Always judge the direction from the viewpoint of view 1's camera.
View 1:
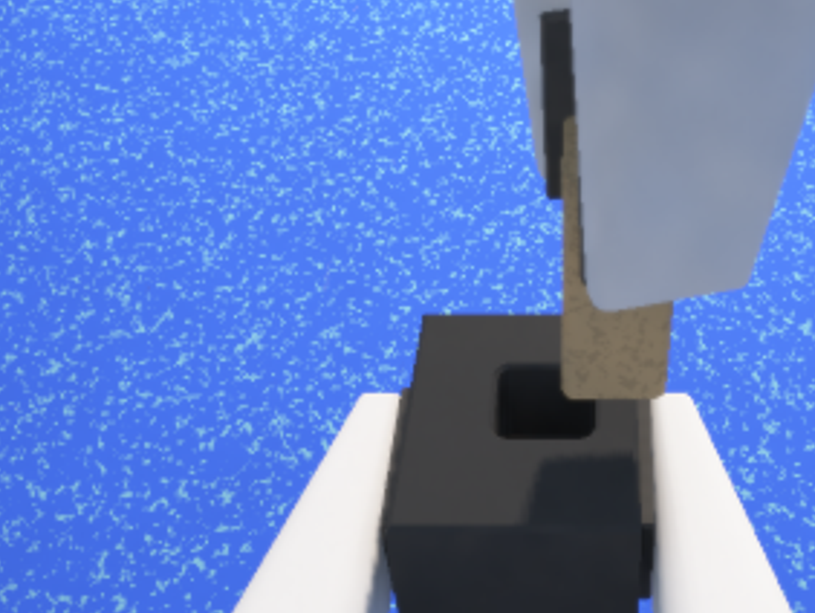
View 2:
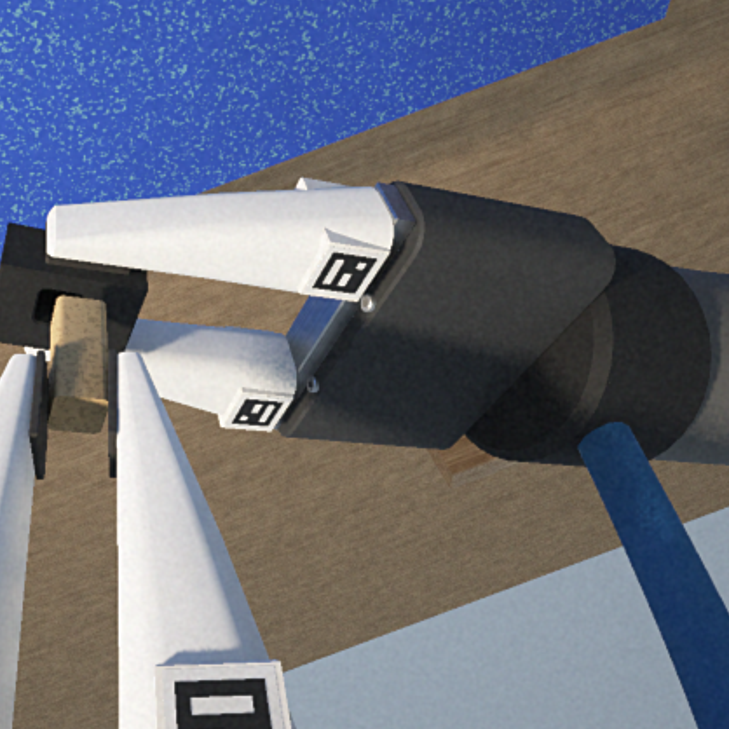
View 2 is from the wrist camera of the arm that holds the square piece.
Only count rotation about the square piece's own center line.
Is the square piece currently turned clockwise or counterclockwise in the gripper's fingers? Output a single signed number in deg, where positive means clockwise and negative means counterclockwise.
13

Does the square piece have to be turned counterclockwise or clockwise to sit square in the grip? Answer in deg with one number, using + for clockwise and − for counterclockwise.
-13
